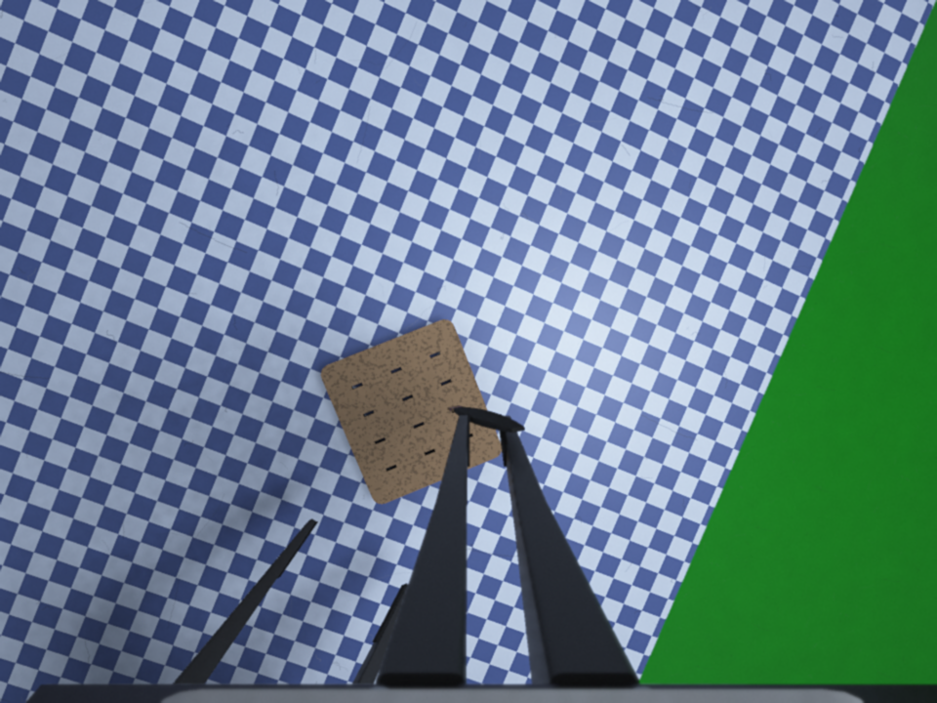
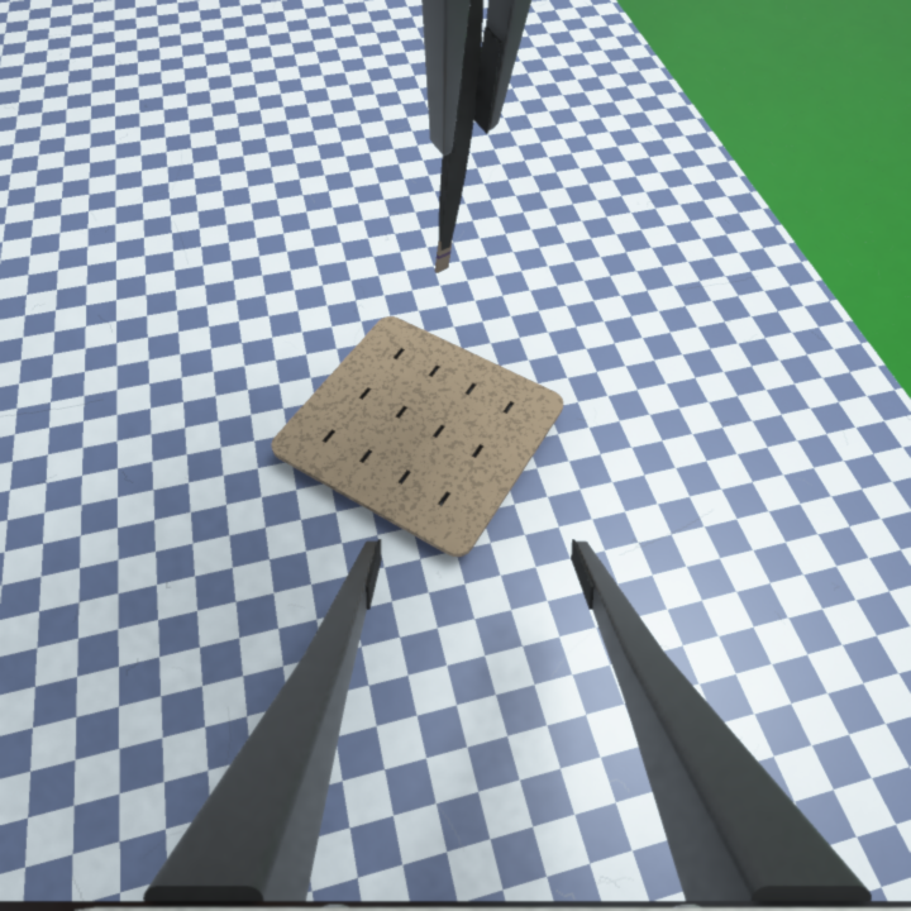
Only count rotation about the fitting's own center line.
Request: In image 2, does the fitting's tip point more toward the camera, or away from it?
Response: away
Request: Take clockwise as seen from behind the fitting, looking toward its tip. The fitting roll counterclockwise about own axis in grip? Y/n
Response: yes
